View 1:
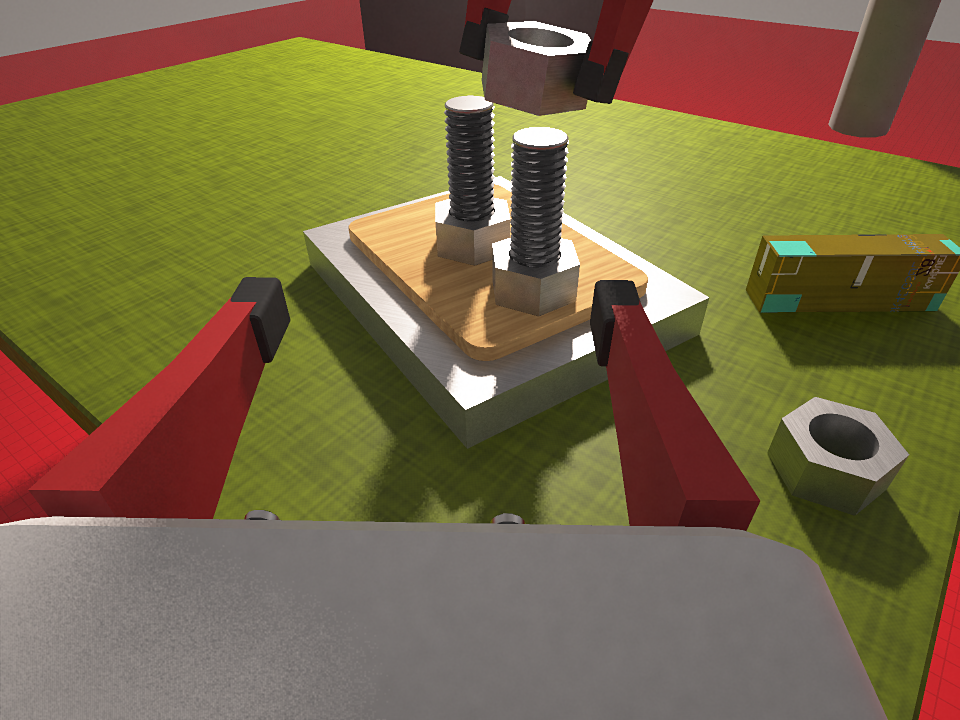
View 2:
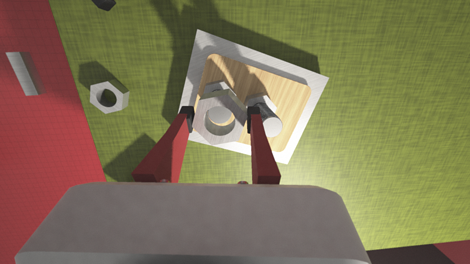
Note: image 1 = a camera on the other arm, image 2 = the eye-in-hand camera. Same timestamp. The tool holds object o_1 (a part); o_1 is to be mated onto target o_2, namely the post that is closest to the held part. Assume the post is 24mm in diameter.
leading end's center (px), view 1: (532, 94)
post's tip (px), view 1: (540, 136)
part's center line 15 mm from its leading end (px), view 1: (538, 53)
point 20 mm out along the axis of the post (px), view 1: (542, 84)
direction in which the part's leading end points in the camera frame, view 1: [-0.10, 0.74, 0.67]
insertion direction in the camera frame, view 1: [0.01, 0.77, 0.64]
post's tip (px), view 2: (219, 112)
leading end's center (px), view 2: (221, 112)
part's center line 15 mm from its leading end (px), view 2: (220, 119)
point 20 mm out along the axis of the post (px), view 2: (220, 119)
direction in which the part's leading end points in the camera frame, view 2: [0.02, -0.42, 0.91]
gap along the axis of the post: 17.0 mm
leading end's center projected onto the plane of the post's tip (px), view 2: (220, 107)
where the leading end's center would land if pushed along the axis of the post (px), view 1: (530, 138)

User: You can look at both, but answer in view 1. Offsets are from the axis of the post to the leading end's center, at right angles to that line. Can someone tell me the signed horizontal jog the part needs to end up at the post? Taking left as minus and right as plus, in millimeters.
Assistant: +3.9 mm

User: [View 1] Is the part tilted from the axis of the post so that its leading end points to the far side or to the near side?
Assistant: far side

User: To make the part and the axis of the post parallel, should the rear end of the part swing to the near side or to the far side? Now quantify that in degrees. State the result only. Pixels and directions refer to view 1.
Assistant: 2.2° to the far side

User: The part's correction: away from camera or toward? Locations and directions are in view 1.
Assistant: Away from the camera.

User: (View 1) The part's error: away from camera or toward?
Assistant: Toward the camera.

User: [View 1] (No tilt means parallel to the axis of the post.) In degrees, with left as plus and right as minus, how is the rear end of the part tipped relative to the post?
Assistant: -7.0°

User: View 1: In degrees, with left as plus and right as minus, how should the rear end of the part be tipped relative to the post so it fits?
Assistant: +7.0°

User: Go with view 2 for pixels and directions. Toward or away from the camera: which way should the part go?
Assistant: Away from the camera

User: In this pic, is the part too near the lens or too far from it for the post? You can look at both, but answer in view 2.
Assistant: Too near
